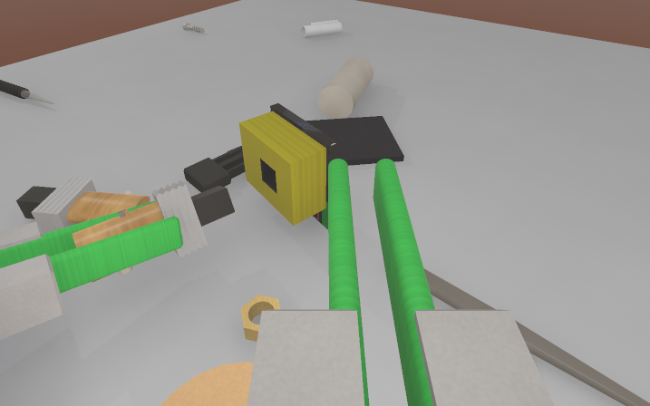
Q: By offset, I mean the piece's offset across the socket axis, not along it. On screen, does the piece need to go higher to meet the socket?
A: Yes

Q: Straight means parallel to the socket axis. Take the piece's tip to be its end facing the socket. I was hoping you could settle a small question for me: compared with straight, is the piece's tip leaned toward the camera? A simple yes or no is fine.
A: Yes

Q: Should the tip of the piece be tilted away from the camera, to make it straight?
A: Yes

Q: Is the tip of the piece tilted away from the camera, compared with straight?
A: No

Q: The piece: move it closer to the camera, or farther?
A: Closer
